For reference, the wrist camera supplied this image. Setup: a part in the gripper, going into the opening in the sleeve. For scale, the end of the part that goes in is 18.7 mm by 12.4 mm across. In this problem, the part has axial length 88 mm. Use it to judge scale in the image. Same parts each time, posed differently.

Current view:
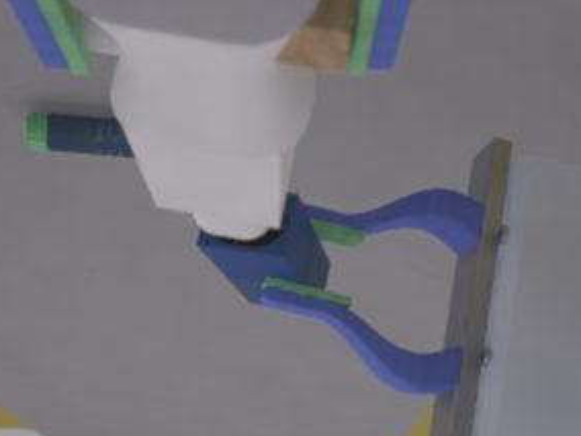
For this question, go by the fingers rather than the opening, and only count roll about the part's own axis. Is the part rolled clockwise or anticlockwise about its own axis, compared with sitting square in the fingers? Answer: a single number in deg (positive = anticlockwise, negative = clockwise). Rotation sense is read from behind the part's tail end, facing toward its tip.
-11

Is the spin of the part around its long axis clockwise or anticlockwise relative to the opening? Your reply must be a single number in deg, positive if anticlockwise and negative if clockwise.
1
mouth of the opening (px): (246, 219)
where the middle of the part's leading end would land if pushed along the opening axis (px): (240, 224)

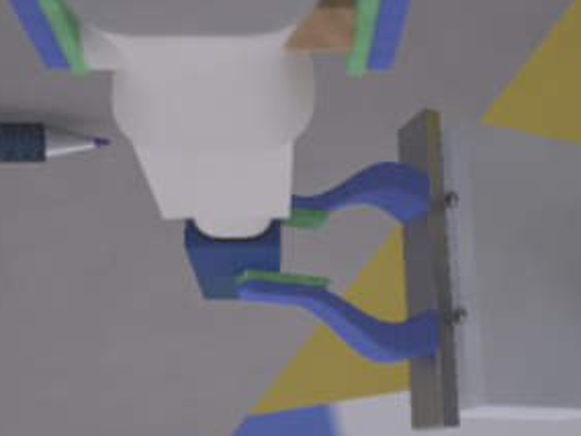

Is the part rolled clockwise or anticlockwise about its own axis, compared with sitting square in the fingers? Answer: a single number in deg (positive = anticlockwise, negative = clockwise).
0

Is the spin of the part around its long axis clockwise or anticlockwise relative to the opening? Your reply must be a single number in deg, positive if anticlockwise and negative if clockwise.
0
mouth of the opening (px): (233, 213)
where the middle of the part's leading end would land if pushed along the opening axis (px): (233, 213)

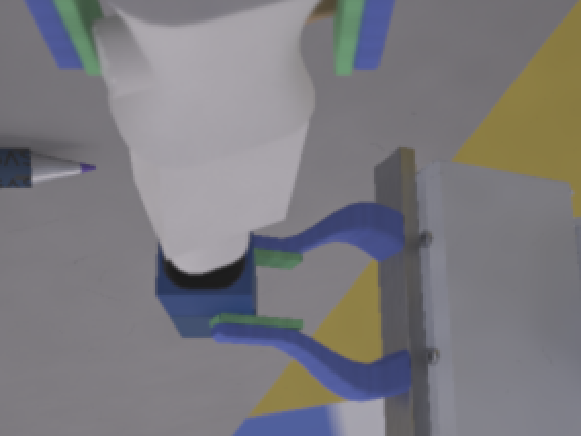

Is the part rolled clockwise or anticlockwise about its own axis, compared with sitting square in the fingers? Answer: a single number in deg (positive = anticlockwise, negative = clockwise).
23

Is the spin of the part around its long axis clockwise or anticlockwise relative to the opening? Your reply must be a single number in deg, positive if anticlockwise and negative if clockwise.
23
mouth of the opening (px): (204, 261)
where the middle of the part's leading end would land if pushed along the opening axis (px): (210, 253)

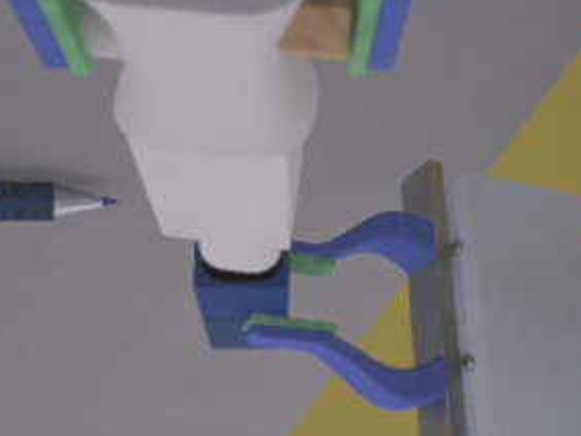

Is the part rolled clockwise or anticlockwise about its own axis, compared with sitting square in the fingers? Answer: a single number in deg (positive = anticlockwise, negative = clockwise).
-8

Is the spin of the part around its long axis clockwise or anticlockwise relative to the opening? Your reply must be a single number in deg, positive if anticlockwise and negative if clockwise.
-8
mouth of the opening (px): (241, 255)
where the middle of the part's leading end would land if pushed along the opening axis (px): (241, 256)

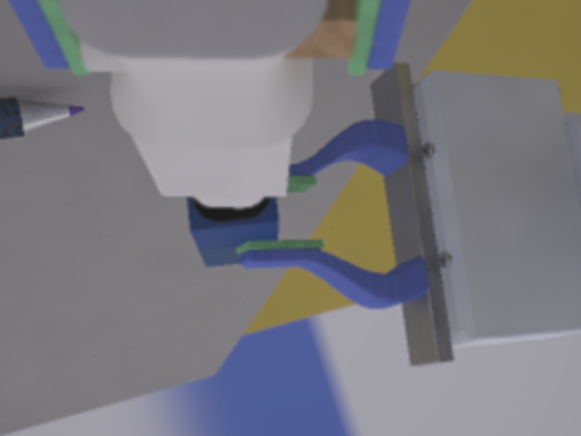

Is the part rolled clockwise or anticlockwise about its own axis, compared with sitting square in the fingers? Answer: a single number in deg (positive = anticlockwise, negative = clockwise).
0

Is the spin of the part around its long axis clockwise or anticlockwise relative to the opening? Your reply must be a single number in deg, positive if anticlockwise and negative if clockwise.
-7
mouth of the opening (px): (231, 194)
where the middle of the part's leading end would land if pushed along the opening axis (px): (231, 195)

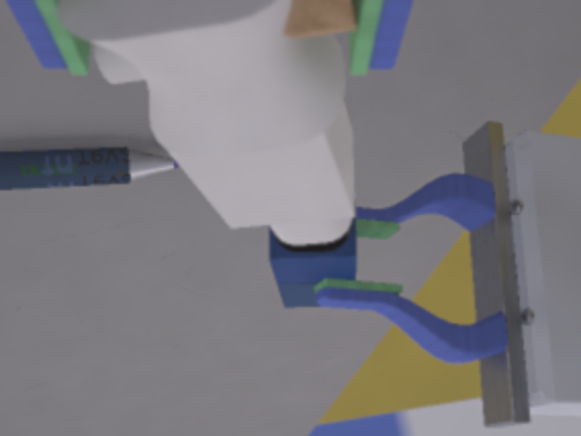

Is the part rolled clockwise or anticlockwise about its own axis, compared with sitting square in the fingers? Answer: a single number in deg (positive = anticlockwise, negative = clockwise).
0

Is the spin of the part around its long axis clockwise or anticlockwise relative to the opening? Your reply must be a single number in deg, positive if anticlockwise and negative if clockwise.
0
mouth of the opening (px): (312, 227)
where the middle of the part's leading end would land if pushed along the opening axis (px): (315, 245)

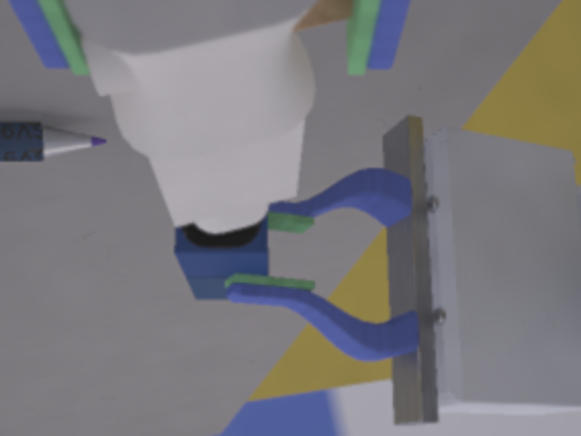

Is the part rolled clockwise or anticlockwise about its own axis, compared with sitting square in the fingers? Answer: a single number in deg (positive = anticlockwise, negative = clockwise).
15

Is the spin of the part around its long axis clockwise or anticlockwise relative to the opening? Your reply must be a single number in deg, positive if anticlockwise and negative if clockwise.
15
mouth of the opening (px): (220, 221)
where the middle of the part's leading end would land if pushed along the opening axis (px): (232, 218)

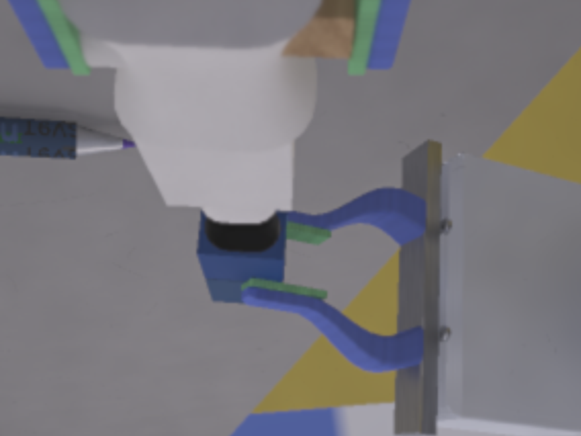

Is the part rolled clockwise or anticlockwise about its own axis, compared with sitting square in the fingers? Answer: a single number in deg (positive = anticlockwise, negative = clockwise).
-3

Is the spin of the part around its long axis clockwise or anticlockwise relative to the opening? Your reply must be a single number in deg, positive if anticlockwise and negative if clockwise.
1
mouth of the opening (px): (242, 227)
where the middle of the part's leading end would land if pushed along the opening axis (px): (242, 226)
